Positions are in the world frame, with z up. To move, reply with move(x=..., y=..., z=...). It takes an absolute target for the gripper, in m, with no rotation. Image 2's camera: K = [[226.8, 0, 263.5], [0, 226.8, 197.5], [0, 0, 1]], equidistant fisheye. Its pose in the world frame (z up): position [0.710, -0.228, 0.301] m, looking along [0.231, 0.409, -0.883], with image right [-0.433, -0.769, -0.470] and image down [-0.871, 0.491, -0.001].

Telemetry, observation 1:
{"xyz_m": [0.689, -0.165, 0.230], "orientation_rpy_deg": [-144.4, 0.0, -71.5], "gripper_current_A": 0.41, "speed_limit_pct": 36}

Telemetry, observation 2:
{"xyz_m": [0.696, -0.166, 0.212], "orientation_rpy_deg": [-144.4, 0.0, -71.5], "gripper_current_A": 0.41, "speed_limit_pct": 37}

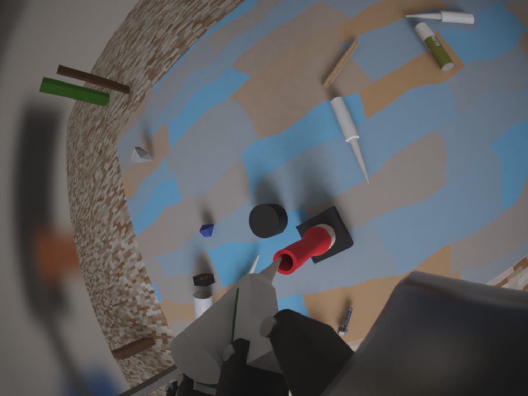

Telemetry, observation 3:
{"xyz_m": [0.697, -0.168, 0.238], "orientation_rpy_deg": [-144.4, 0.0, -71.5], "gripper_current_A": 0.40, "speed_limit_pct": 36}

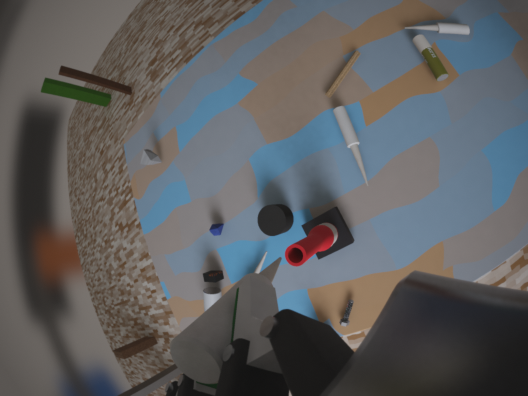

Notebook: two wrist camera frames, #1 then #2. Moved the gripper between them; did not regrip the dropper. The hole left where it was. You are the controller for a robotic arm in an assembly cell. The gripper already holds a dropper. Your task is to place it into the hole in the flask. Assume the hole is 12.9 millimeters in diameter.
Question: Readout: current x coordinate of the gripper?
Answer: 0.697

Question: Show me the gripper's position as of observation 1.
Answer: [0.689, -0.165, 0.230]

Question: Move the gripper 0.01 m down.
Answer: move(x=0.697, y=-0.168, z=0.228)
